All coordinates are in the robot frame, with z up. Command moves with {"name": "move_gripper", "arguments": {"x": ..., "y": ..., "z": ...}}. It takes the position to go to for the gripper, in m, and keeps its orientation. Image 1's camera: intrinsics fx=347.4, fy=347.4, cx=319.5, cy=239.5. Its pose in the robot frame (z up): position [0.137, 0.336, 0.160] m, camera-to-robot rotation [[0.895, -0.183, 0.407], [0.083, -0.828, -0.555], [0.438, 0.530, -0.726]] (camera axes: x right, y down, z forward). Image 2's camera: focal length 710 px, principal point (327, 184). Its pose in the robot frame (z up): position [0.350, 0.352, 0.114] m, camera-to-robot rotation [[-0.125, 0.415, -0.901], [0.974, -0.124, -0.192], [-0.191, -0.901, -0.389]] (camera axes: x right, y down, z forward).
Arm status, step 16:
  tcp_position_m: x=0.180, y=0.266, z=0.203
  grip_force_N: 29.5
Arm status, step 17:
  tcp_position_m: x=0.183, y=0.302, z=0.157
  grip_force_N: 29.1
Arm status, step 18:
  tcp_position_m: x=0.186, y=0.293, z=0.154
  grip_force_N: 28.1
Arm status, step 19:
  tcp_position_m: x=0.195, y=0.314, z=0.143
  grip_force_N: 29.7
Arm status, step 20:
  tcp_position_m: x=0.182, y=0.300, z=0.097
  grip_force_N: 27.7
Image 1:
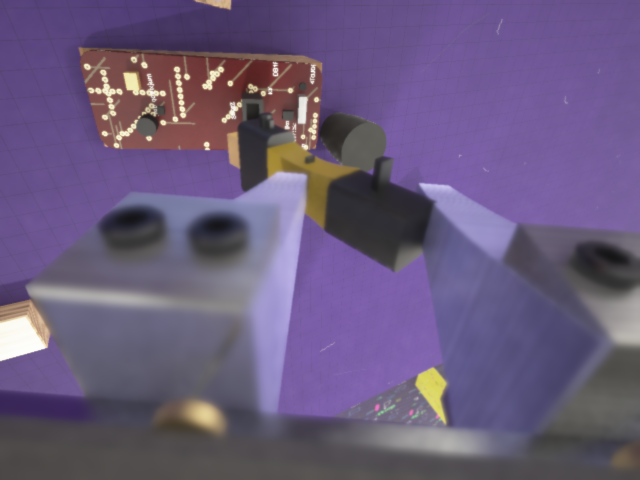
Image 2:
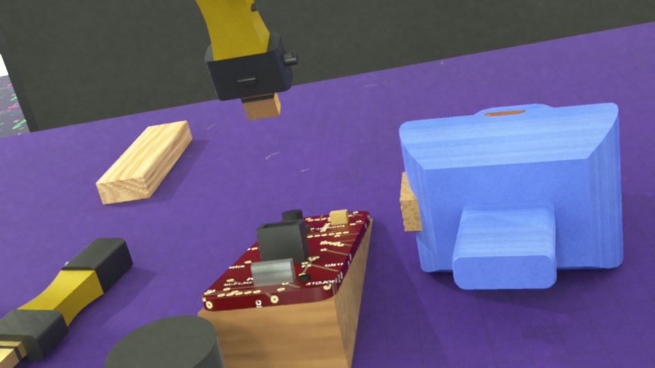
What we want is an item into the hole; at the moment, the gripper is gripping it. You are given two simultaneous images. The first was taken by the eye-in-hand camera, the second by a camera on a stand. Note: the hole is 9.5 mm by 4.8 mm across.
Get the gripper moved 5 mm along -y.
{"name": "move_gripper", "arguments": {"x": 0.182, "y": 0.295, "z": 0.097}}
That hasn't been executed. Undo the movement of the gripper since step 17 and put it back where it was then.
{"name": "move_gripper", "arguments": {"x": 0.183, "y": 0.302, "z": 0.157}}
